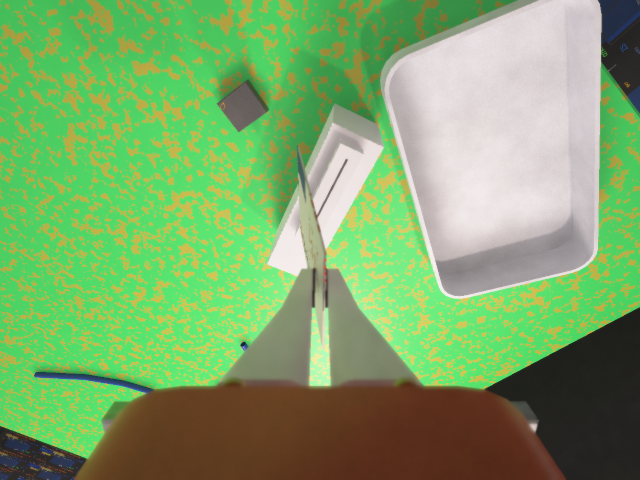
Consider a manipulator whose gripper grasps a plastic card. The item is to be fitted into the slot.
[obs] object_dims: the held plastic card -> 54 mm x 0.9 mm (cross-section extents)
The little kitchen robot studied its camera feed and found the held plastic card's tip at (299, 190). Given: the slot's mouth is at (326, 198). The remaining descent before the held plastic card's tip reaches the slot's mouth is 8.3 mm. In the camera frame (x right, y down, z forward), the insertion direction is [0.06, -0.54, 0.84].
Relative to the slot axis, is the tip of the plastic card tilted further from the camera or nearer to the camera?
Nearer
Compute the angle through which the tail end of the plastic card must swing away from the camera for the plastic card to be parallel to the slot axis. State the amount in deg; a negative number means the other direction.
-4
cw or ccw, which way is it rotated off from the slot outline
ccw
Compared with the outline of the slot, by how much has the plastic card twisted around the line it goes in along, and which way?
Anticlockwise, 24°.
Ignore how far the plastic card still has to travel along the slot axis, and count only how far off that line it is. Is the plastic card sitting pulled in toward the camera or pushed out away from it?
Pulled in toward the camera, 6.4 mm.
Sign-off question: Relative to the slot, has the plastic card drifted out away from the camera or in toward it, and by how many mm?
In toward the camera, 6.4 mm
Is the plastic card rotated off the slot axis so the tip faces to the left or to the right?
Left
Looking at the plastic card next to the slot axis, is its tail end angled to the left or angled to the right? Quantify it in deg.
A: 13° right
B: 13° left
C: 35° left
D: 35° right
A
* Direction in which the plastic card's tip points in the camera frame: [-0.15, -0.62, 0.77]
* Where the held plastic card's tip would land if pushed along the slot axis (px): (300, 184)
